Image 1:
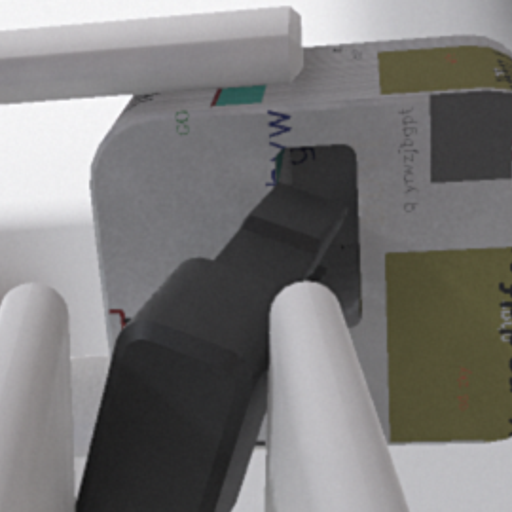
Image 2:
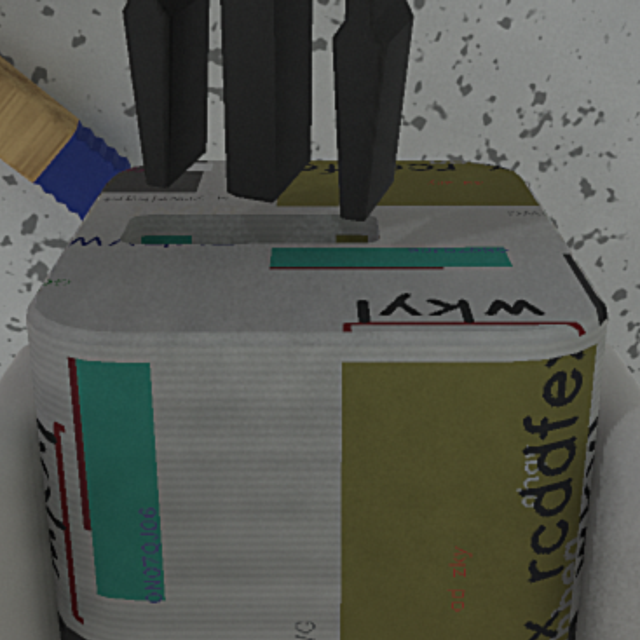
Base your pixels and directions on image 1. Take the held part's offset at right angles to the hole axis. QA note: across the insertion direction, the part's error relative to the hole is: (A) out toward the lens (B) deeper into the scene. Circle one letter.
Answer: B
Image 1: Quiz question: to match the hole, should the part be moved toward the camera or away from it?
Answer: Toward it
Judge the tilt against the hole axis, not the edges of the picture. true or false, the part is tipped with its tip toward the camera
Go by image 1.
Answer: true
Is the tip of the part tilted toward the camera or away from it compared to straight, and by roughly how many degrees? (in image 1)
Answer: Toward the camera, 2°
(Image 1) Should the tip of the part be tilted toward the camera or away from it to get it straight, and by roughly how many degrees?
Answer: Away from the camera, 2°
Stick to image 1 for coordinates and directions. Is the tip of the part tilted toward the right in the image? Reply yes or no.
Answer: yes
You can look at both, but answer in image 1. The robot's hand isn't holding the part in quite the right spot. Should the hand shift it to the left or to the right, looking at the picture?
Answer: It should shift it to the right.
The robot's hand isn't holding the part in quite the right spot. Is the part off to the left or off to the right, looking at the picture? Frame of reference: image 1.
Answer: It's off to the left.
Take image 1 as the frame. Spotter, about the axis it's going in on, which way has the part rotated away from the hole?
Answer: Clockwise
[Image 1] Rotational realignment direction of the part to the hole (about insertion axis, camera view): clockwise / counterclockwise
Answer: counterclockwise
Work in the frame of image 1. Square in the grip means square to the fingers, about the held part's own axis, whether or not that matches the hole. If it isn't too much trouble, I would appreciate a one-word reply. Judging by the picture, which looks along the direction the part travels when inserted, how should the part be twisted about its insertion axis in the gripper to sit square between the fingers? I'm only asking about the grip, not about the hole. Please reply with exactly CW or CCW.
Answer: CCW
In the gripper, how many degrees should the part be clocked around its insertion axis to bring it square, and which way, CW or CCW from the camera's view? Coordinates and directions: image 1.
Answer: 14° CCW
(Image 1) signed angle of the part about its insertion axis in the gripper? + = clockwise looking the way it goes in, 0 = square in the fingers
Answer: +14°
